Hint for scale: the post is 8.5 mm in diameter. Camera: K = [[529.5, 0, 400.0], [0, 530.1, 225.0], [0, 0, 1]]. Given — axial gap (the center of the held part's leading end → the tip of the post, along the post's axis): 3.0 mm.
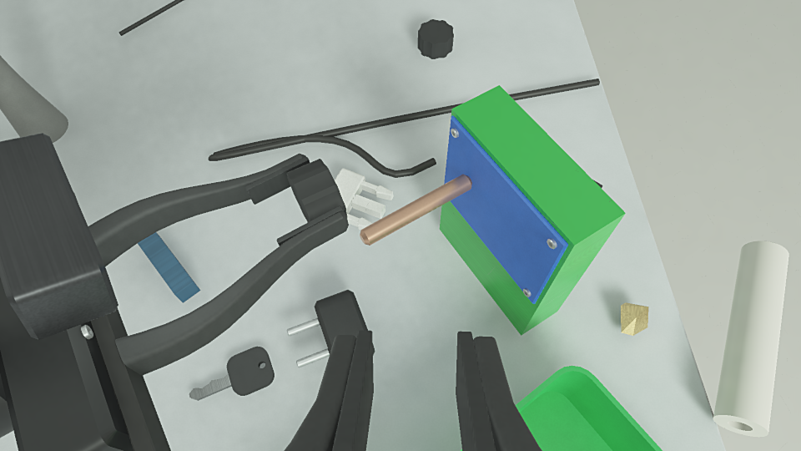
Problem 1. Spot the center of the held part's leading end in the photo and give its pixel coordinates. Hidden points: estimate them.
(333, 188)
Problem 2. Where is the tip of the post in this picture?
(362, 239)
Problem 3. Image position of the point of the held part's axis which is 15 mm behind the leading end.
(301, 203)
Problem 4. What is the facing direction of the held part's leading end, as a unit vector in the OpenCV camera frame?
[0.88, -0.42, 0.22]
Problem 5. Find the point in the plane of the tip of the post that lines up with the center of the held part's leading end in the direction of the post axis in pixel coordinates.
(339, 185)
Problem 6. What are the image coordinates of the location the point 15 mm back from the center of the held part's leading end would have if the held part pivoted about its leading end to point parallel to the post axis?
(302, 204)
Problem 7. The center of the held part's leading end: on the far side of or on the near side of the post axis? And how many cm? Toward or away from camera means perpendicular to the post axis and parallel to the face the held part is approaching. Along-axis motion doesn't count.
Unclear from this view: somewhere between 1.50 cm to the near side and 0.50 cm to the near side. A closer look or another angle would help.
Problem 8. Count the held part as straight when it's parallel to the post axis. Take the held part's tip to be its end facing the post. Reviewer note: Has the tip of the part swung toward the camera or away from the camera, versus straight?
The tip has swung 2° toward the camera.
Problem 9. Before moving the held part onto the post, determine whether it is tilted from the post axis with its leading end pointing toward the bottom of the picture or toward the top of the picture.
Down
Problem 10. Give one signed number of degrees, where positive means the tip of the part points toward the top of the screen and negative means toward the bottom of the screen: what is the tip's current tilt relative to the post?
-3
